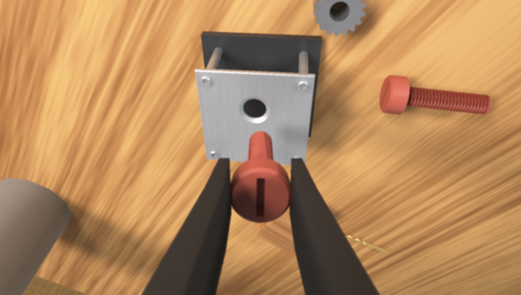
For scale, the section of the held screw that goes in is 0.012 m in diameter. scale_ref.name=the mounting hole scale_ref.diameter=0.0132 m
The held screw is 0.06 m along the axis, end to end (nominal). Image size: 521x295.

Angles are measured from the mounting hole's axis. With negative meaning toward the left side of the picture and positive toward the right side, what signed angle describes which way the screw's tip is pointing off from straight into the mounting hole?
-2°
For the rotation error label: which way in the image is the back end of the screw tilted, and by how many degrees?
Right, 2°
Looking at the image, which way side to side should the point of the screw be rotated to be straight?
Right
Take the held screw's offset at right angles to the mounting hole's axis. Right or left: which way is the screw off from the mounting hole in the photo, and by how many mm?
Right, 6 mm
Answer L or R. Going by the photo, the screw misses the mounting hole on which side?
R
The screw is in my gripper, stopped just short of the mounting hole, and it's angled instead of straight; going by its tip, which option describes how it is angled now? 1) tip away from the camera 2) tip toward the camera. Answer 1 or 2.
1
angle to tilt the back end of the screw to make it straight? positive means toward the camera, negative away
-20°
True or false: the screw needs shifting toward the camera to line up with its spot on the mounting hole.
True
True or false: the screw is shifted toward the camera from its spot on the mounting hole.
False
